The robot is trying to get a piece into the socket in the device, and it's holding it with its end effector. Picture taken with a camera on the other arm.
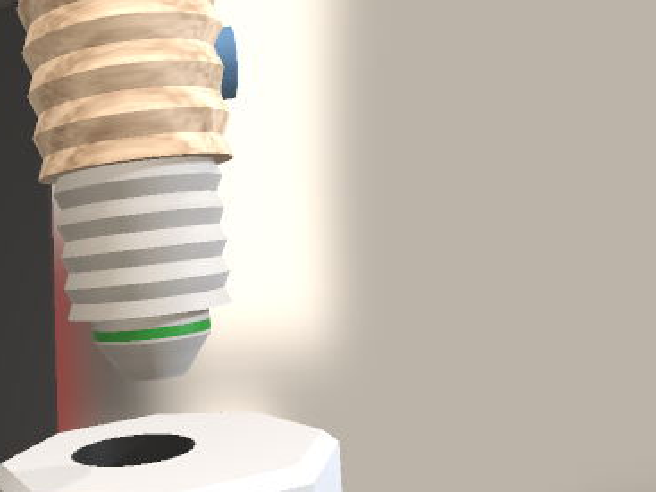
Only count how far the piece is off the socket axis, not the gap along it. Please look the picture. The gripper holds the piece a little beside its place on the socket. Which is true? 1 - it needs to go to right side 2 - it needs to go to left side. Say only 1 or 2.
2
